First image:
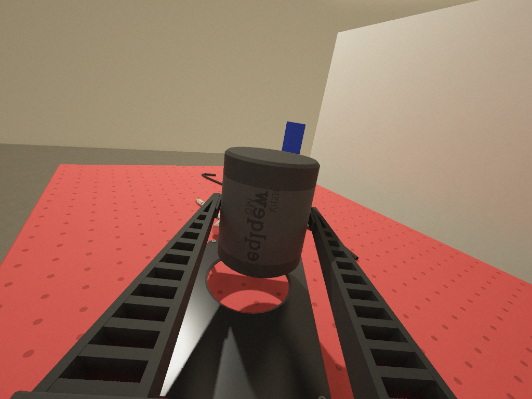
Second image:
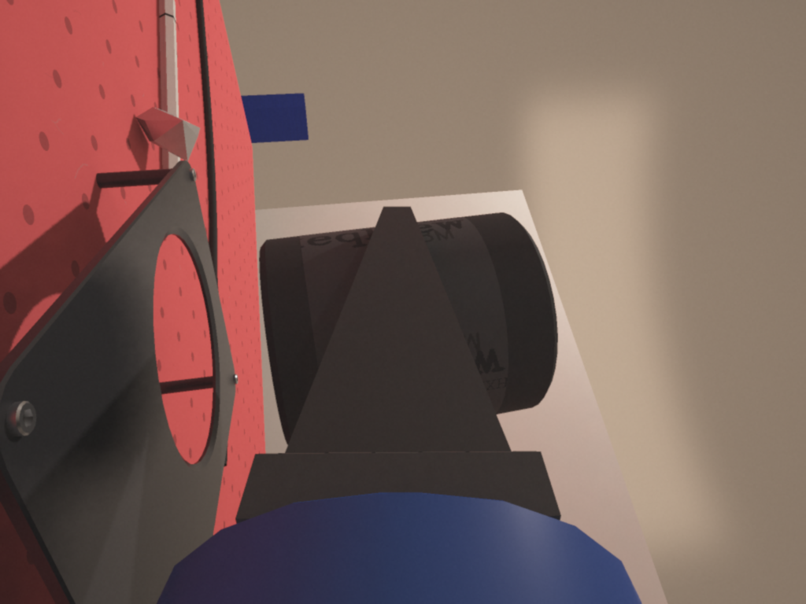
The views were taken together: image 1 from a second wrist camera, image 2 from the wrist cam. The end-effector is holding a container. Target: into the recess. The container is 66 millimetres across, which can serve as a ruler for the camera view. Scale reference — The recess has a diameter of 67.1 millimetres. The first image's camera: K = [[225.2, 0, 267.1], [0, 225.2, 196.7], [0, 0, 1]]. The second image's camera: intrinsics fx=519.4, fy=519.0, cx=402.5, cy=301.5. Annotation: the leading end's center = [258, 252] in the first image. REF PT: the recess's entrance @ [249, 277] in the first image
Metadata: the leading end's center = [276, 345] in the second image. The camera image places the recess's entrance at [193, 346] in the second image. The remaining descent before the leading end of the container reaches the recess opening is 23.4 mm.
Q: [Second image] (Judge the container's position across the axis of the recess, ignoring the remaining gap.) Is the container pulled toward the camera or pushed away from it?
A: pushed
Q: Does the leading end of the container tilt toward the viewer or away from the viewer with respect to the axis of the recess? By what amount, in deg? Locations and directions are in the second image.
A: 1 degree toward
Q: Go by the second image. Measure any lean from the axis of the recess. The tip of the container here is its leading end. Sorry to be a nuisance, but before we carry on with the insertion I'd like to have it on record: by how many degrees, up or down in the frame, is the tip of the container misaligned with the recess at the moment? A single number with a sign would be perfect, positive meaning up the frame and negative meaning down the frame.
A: -2°
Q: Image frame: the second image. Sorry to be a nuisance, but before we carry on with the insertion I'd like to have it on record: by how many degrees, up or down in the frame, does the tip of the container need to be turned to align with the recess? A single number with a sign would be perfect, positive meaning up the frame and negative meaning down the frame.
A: +2°
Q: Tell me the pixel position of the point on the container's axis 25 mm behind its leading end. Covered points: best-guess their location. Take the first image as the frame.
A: [262, 224]
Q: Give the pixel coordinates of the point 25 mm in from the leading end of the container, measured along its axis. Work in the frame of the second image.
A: [355, 333]
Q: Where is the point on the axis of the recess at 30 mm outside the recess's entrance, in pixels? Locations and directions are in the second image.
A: [296, 335]
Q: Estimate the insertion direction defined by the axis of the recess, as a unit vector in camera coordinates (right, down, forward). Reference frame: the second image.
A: [-0.98, 0.10, -0.15]
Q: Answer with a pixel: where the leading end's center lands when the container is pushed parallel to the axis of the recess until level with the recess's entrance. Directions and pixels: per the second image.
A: [198, 354]
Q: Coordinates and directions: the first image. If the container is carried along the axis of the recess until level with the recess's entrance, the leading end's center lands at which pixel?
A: [254, 276]
